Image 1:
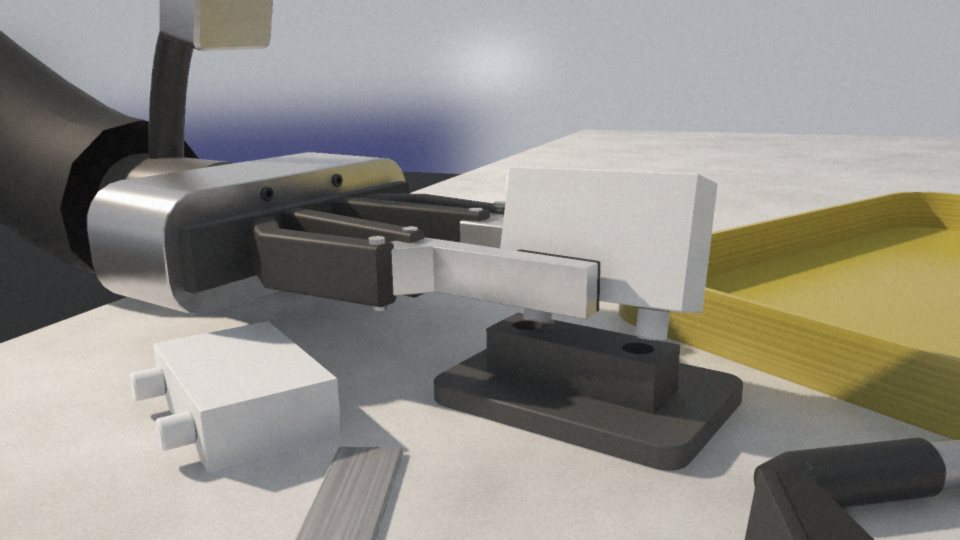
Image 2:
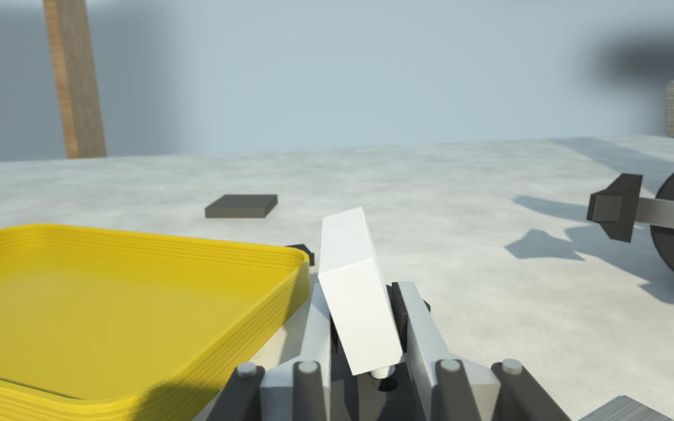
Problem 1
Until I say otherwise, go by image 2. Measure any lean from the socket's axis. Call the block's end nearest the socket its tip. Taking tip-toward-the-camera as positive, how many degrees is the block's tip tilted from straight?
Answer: -3.7 degrees
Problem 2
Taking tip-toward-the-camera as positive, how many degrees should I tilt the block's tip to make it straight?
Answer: 3.7 degrees
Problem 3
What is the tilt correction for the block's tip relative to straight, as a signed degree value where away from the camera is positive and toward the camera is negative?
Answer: -3.7°
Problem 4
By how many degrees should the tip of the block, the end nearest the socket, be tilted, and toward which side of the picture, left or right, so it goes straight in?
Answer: 16.2° to the left
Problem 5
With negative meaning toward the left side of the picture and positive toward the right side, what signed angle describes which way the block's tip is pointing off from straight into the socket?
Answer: +16.2°
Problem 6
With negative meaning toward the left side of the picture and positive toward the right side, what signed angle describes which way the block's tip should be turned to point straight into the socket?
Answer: -16.2°
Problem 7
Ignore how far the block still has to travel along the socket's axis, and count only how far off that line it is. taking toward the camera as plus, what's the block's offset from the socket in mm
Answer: -3.5 mm
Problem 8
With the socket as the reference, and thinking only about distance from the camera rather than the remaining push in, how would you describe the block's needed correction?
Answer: Closer to the camera
